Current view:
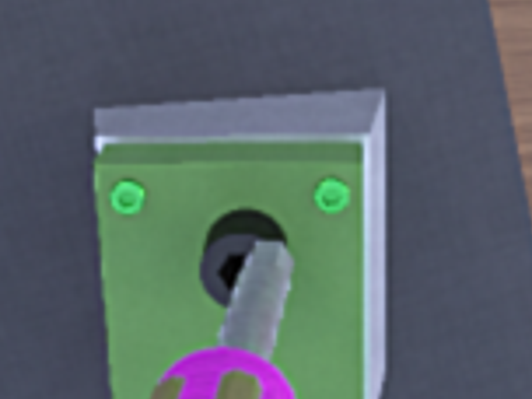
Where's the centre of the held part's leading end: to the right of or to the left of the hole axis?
right
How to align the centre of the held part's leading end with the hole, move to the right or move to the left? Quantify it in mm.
left, 4.1 mm
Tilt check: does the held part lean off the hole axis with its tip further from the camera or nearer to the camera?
further
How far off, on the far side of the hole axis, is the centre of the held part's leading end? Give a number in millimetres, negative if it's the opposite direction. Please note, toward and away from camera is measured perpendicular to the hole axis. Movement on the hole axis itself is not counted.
-5.9
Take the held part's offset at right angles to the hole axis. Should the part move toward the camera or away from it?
away
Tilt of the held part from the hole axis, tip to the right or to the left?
right
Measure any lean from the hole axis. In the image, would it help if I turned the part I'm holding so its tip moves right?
No
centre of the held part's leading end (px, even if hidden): [270, 260]
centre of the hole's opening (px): [242, 272]
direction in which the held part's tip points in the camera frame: [0.03, -0.28, 0.96]
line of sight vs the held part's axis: 22°
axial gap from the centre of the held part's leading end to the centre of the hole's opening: 6.1 mm
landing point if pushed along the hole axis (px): [272, 243]
